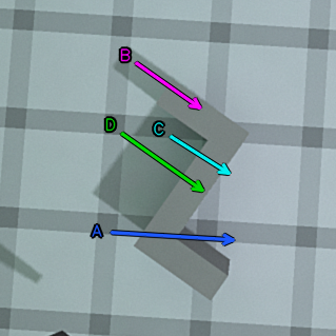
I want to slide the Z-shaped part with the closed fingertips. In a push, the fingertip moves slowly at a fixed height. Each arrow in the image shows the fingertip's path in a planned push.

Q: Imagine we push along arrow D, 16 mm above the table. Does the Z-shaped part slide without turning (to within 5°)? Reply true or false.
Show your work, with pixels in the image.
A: The push goes from [122, 133] to [202, 190].
In the image, it goes mostly right.
The center of mass is at [195, 186].
The push's line passes through the center of mass.
Pushing right, through the center of mass, slides it with almost no turn.
Answer: true
